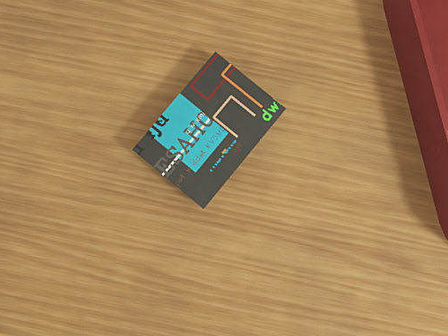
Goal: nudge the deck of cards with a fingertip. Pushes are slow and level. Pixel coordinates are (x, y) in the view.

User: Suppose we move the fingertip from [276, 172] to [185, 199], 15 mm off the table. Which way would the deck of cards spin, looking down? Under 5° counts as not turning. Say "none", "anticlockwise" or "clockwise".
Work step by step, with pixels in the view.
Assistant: In the view, it goes mostly left.
The center of mass is at [209, 130].
The push's line passes below the center of mass.
Pushing left, below the center of mass, turns it clockwise.
Answer: clockwise
